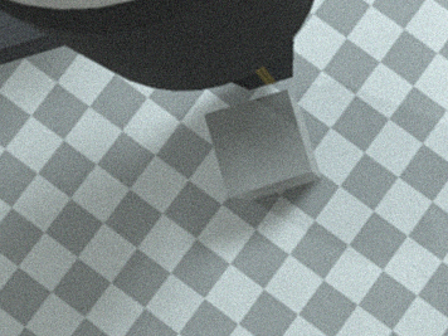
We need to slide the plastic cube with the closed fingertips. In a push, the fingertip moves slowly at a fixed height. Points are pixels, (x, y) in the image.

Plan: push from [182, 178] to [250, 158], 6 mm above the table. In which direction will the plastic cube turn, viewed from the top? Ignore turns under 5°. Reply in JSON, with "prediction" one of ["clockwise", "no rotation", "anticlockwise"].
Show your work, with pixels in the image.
In the image, it goes mostly right.
The center of mass is at [267, 149]. Projected to the push's height, it's at [273, 152].
The push's line passes through the center of mass.
Pushing right, through the center of mass, slides it with almost no turn.
Answer: {"prediction": "no rotation"}
